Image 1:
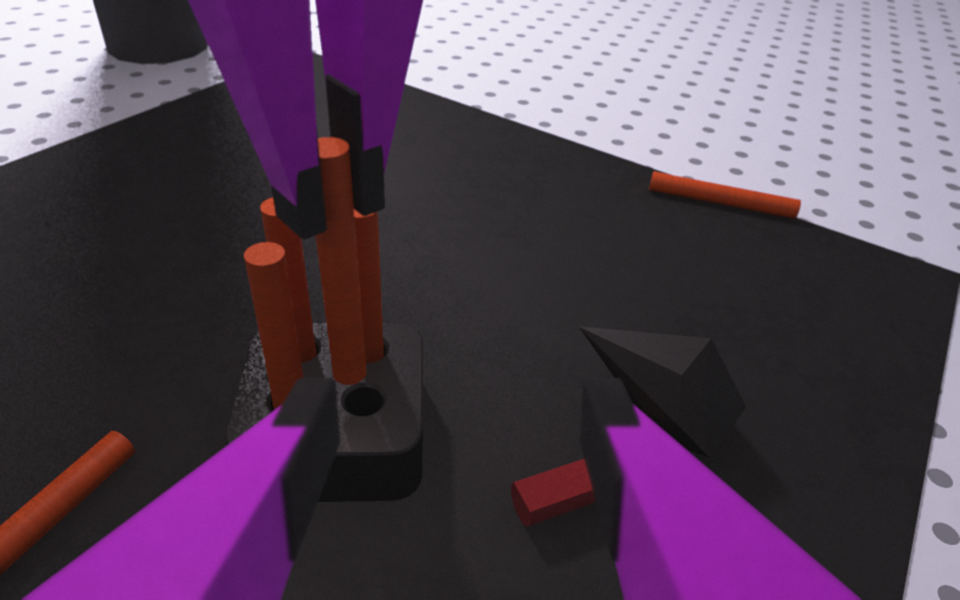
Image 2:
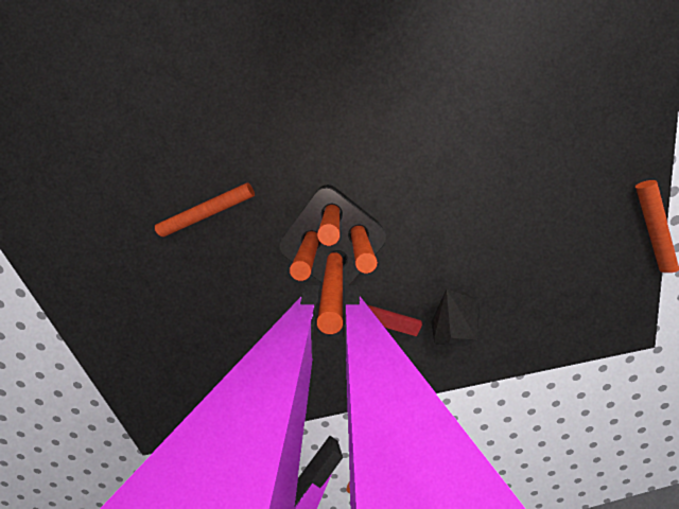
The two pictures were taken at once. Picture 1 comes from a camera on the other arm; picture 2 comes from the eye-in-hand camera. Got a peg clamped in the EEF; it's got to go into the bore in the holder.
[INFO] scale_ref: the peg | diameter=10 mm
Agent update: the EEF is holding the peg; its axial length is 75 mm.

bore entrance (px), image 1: (363, 399)
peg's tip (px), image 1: (349, 372)
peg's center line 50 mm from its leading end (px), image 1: (335, 236)
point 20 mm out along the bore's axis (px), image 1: (360, 352)
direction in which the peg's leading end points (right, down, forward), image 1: [-0.05, 0.76, 0.64]
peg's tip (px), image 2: (334, 260)
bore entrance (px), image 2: (338, 259)
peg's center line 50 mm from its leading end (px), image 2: (332, 294)
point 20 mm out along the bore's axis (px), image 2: (337, 270)
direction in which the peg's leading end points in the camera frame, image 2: [0.01, -0.31, 0.95]
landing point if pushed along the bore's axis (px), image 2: (334, 255)
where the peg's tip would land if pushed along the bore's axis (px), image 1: (351, 395)
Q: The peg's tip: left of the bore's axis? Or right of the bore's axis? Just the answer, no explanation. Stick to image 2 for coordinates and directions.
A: left
